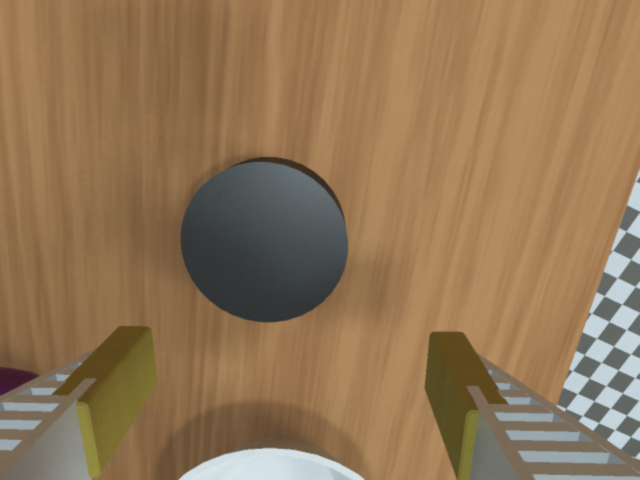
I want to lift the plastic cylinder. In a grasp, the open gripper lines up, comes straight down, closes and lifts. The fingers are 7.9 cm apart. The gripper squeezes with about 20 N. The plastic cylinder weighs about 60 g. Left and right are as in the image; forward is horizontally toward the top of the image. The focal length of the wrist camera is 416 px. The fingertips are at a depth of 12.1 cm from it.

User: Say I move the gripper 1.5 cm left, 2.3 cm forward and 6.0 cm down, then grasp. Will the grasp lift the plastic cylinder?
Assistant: Yes.
